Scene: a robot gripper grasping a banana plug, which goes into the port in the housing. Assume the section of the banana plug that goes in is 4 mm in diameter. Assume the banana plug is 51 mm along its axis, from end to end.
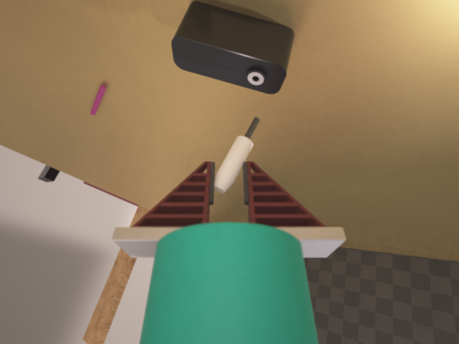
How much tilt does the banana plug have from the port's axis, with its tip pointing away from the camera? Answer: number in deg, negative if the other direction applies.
-1
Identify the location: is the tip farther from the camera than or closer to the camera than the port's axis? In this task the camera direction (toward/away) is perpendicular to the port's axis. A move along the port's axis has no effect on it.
farther
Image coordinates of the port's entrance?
(255, 78)
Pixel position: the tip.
(257, 118)
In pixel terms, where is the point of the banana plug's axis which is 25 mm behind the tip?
(239, 151)
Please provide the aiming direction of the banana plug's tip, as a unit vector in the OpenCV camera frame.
[0.44, -0.82, 0.35]
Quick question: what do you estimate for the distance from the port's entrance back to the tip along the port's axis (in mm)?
27.1
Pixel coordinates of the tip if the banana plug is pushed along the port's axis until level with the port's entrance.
(266, 85)
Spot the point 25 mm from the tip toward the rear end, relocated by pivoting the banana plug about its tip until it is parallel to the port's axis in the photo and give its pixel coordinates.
(248, 154)
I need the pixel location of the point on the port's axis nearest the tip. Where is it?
(246, 112)
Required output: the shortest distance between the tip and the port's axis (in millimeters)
8.1
